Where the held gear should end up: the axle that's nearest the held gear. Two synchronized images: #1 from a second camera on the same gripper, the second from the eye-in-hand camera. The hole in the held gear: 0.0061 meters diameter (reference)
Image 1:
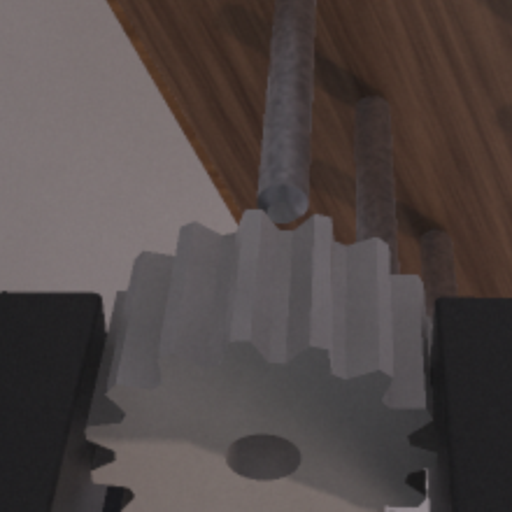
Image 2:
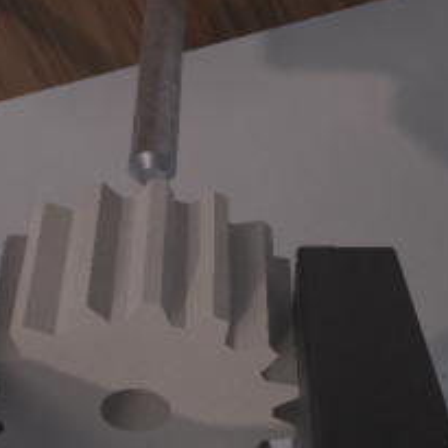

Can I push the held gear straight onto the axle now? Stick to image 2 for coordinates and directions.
Yes. It's lined up and straight, so guide it straight on.
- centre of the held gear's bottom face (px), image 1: [273, 321]
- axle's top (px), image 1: [282, 213]
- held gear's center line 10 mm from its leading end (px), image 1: [264, 446]
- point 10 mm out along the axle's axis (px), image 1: [275, 312]
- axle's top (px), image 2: [151, 178]
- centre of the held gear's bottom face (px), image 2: [144, 281]
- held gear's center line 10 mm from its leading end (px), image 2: [136, 399]
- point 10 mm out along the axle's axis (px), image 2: [143, 272]
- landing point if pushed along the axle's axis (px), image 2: [153, 178]
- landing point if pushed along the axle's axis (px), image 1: [280, 212]

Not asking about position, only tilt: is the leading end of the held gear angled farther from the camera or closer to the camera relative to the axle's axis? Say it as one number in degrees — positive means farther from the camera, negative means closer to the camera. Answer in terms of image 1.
0

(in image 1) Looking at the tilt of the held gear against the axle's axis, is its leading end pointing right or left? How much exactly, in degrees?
0°
